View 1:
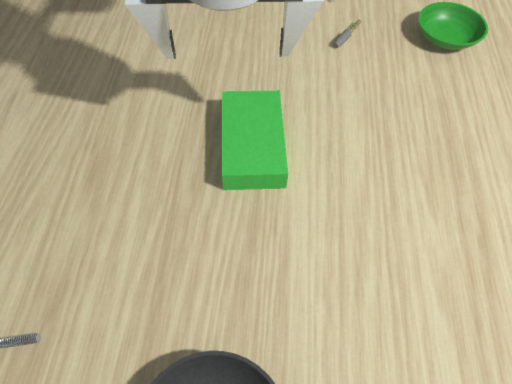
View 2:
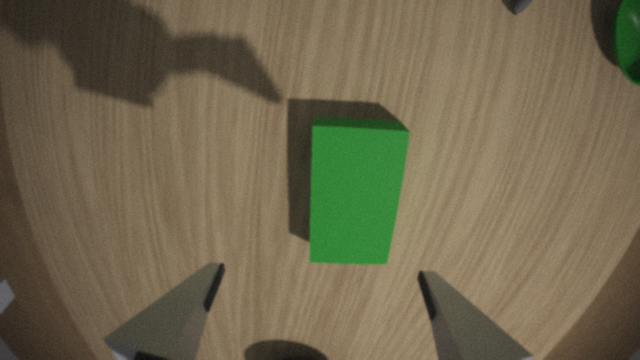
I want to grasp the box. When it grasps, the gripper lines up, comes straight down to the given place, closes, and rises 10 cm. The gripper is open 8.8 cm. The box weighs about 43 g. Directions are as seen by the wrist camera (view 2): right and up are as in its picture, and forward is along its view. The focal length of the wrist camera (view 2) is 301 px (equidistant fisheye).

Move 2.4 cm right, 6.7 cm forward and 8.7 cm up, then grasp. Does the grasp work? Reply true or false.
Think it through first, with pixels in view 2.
Open fingertips: [291, 109] and [421, 116]
Their height above the table: 1.1 cm
Way in: clear.
Between the pads: nothing. They close 0.5 cm to the side of it.
Answer: false
